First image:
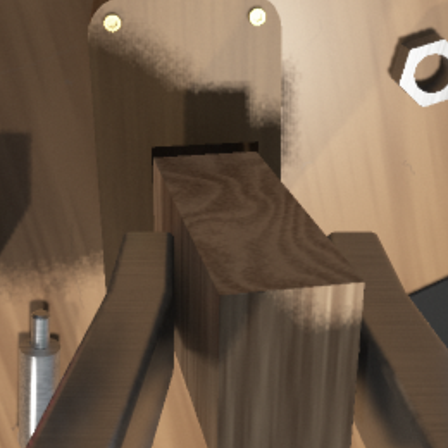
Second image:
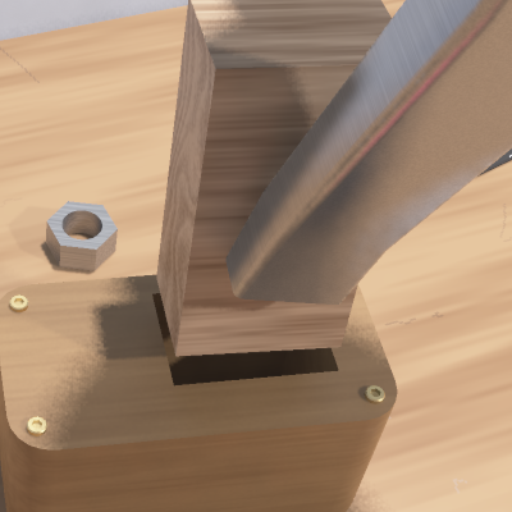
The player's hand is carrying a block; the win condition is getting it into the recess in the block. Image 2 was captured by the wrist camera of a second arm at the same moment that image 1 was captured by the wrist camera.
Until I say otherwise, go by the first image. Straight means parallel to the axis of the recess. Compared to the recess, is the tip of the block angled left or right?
Left.

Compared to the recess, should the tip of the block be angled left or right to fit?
Right.

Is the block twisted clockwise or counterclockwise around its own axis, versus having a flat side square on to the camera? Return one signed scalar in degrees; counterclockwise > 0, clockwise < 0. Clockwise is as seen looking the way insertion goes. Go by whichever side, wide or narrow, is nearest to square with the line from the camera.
-26

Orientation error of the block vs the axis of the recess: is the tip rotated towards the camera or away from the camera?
towards

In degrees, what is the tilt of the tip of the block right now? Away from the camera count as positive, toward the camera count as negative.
-2°

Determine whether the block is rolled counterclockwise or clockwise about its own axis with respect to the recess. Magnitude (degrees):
2° clockwise

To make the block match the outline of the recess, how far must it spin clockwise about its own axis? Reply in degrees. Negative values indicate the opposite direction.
-2

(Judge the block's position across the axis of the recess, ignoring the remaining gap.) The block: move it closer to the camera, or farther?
Farther

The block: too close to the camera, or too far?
Too close
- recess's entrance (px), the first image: (206, 214)
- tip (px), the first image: (204, 224)
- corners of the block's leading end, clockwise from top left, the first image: (152, 157), (256, 151), (252, 285), (154, 293)
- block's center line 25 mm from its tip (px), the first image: (230, 272)
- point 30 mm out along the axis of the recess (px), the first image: (220, 269)
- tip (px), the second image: (246, 311)
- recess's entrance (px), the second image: (243, 331)
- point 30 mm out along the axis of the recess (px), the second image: (267, 231)
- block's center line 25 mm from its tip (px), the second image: (264, 214)
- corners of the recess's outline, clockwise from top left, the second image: (151, 293), (307, 281), (339, 370), (173, 385)
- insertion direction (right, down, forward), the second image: [-0.04, 0.63, 0.78]
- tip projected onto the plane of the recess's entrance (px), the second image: (240, 336)
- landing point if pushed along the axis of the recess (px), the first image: (201, 210)
